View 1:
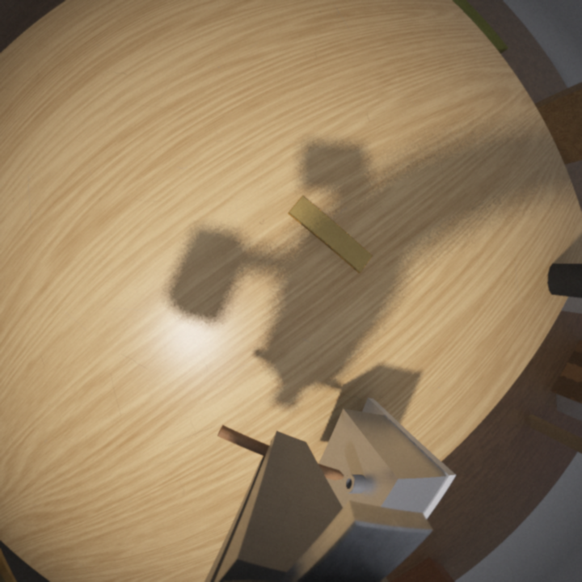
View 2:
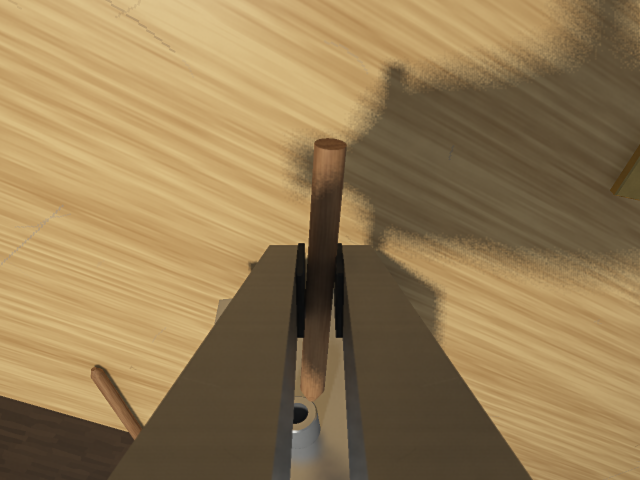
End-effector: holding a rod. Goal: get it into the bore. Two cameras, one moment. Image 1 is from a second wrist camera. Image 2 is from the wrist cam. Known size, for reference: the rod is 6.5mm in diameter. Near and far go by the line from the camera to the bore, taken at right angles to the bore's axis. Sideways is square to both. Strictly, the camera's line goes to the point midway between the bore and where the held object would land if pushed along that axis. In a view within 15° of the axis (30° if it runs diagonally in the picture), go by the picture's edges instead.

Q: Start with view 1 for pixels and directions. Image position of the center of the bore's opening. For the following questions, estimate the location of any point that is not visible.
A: (348, 483)
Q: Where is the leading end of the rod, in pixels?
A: (342, 476)
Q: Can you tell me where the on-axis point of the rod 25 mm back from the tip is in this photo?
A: (303, 464)
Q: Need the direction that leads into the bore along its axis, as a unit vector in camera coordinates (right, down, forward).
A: [0.93, 0.31, 0.18]
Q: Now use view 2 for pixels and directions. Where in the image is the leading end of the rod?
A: (311, 397)
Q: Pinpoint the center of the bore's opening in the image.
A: (296, 413)
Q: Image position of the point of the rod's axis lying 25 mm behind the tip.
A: (316, 325)
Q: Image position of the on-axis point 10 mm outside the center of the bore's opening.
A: (291, 390)
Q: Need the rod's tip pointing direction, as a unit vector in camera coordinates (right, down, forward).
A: [-0.06, 0.86, 0.51]
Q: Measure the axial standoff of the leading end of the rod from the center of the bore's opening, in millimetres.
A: 6.3
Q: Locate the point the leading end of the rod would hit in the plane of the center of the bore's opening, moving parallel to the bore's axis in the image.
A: (314, 412)
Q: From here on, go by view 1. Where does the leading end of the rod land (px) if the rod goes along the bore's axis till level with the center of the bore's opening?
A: (352, 477)
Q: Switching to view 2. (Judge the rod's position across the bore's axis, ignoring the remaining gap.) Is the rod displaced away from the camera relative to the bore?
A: No
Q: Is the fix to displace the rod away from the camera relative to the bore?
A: Yes
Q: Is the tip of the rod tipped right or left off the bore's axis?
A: Left
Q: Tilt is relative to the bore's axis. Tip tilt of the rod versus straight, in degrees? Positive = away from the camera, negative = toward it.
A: -4°
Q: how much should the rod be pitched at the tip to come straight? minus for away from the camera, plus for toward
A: -4°
